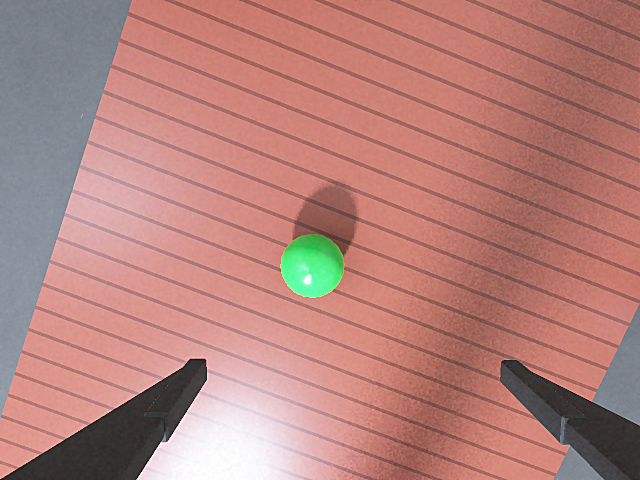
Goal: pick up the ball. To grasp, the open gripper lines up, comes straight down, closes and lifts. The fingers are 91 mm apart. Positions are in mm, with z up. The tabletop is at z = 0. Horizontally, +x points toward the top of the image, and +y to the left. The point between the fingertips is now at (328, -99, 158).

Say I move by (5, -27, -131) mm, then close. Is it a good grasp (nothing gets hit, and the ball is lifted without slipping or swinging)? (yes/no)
no

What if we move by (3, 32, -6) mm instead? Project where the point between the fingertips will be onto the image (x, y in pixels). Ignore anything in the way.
(252, 351)
